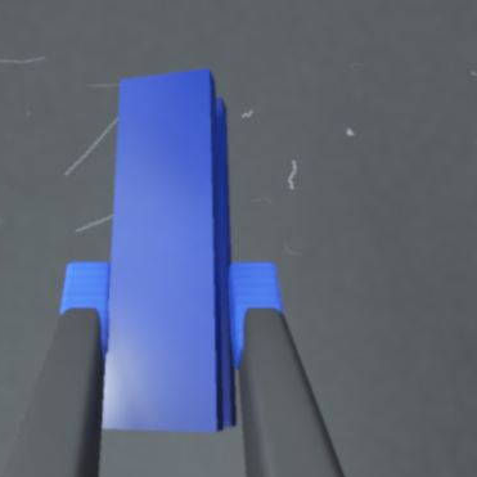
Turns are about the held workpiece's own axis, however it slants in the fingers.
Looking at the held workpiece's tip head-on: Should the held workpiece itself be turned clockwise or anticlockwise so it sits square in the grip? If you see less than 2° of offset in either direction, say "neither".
Anticlockwise
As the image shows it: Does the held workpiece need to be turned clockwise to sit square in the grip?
Yes
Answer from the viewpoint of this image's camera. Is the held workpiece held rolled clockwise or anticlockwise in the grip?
Anticlockwise
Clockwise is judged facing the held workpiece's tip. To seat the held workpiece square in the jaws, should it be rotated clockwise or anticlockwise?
Anticlockwise
